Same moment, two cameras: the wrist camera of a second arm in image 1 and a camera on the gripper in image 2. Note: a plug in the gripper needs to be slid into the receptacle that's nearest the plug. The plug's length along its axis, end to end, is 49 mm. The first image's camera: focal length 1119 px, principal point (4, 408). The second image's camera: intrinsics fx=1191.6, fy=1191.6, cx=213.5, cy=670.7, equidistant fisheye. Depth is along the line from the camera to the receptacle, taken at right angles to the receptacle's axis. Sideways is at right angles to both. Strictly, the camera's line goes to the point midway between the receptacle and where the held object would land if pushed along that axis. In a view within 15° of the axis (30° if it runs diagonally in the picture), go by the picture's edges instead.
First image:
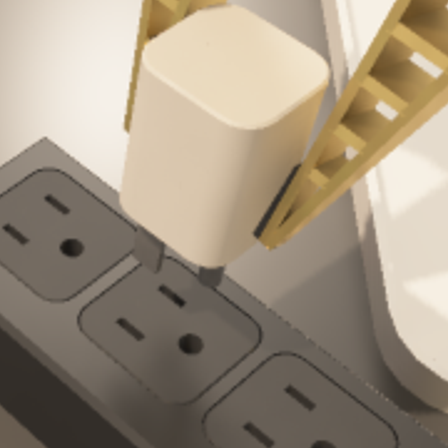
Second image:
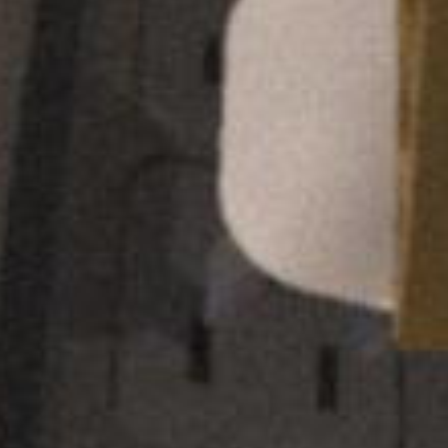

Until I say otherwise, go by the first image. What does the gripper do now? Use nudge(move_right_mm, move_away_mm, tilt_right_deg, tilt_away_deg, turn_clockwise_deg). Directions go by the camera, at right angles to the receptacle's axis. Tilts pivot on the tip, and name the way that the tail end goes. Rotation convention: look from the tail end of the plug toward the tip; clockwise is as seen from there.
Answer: nudge(-0.3, -5.1, 0, -2, 0)
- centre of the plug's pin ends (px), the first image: (186, 263)
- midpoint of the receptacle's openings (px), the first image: (169, 327)
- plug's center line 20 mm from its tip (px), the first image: (204, 190)
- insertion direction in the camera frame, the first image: [-0.02, 0.53, 0.85]
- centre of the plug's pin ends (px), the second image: (290, 252)
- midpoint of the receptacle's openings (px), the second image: (266, 315)
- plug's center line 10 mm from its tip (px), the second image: (345, 192)
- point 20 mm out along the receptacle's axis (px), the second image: (370, 211)
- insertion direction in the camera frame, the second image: [-0.38, 0.17, 0.91]
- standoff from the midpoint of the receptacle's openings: 15 mm
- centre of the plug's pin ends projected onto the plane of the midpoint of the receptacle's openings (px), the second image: (220, 328)
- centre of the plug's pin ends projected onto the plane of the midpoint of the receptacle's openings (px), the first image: (175, 308)
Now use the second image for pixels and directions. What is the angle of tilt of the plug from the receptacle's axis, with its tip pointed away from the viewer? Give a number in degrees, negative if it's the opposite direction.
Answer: 2
